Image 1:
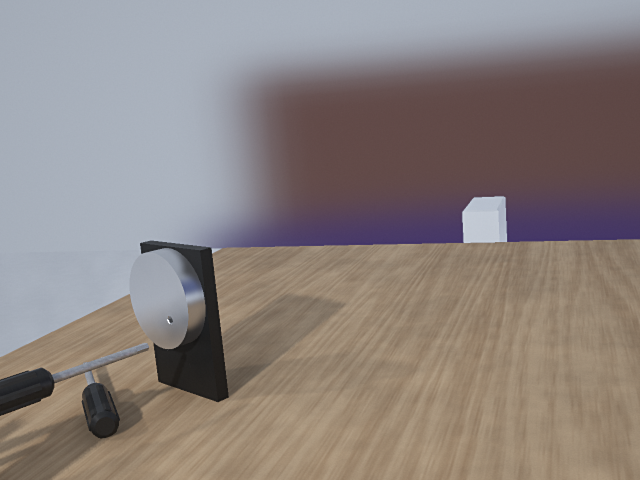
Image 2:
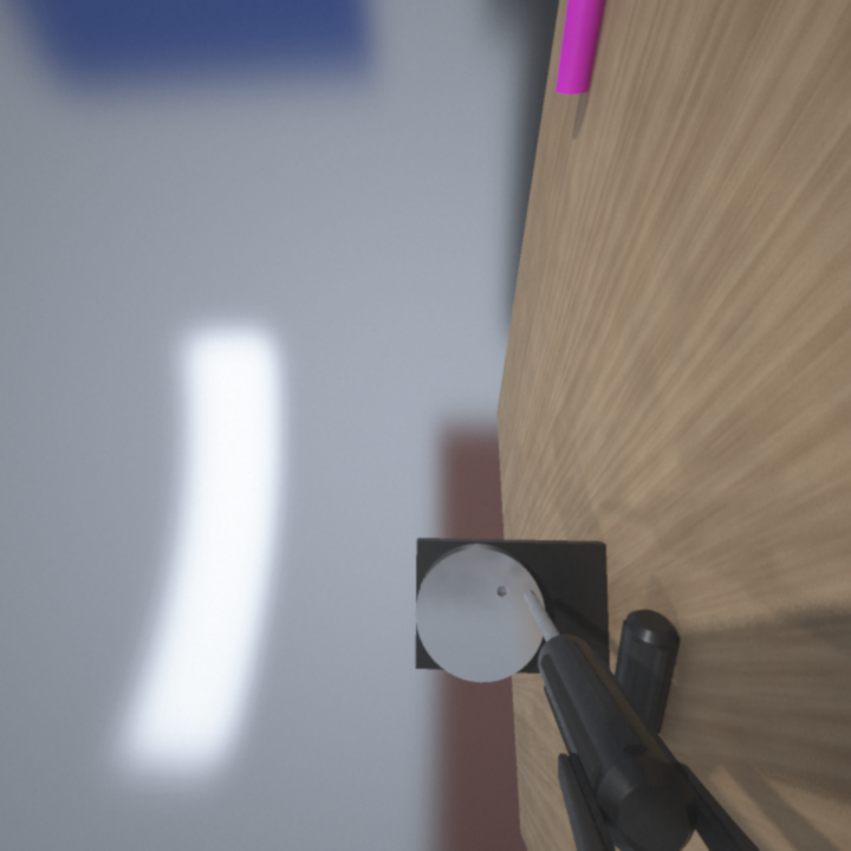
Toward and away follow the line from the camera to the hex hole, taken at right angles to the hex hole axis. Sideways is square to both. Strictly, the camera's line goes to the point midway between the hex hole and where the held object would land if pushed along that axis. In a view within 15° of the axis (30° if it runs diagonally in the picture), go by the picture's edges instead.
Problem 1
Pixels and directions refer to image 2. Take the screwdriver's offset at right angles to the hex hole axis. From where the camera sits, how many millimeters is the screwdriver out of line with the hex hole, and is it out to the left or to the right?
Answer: 12.4 mm, to the right
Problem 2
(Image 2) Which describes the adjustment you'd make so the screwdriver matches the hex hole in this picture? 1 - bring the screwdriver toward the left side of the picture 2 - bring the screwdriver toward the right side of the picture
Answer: 1
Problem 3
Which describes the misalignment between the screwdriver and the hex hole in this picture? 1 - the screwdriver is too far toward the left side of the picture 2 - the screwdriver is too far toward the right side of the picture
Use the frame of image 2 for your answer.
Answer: 2
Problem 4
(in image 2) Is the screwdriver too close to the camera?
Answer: Yes.
